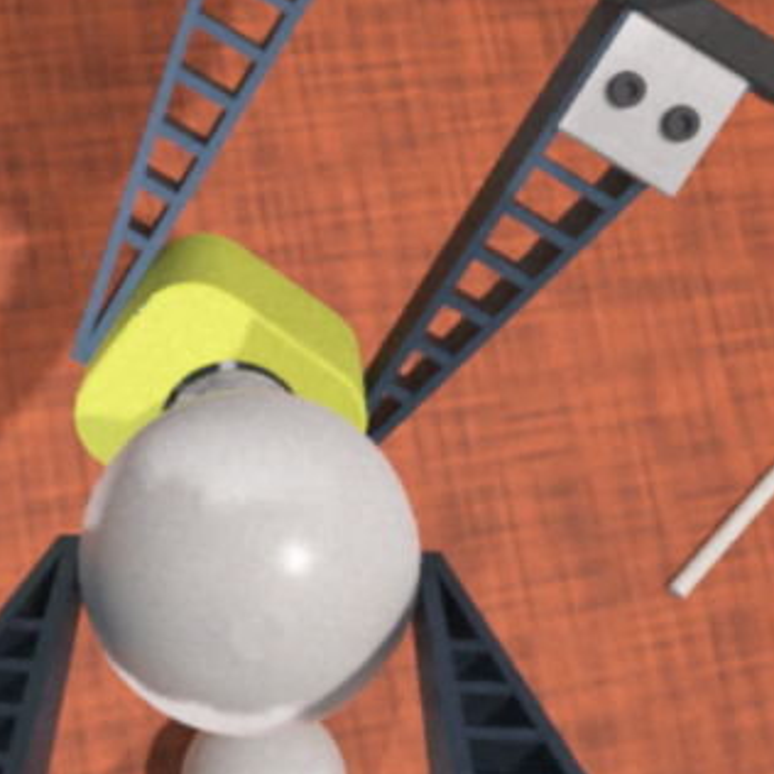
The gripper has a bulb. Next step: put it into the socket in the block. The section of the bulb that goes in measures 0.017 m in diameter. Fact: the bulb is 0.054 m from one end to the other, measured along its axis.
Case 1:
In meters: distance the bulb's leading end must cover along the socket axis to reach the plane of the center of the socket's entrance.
0.0008 m
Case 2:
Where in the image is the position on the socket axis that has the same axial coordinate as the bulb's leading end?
(232, 432)
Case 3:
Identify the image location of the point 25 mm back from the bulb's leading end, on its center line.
(243, 511)
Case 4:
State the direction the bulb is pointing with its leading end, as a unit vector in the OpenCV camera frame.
[-0.03, -0.24, 0.97]
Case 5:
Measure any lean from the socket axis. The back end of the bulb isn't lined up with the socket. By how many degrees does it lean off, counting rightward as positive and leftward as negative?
+4.1°
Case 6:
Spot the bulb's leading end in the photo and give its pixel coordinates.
(234, 432)
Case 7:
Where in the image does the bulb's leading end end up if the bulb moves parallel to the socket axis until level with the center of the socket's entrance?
(234, 429)
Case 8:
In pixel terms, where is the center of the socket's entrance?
(232, 429)
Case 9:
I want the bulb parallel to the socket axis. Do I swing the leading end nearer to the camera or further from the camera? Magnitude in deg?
3.8 deg nearer
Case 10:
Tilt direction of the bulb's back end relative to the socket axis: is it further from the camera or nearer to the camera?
Nearer
